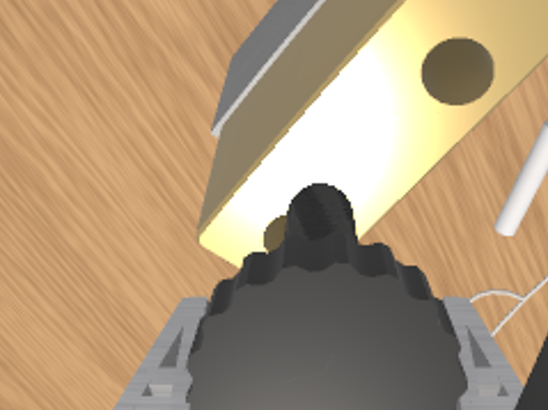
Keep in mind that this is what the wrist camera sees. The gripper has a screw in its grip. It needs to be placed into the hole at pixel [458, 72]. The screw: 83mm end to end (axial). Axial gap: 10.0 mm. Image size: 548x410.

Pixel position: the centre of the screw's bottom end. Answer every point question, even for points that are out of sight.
(320,213)
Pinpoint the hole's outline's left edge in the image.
(421,77)
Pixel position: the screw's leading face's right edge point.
(350,207)
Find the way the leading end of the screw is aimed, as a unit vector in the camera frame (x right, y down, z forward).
[-0.02, -0.40, 0.92]
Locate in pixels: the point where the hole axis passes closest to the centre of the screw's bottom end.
(465,89)
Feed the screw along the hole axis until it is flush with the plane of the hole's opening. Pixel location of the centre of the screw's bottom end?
(320,191)
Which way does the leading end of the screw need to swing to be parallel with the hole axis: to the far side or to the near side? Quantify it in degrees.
16° to the near side
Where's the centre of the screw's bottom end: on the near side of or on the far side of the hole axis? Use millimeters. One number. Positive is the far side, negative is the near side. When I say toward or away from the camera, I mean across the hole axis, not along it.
+26.1
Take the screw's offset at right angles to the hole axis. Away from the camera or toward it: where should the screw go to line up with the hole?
Toward it
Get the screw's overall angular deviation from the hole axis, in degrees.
17
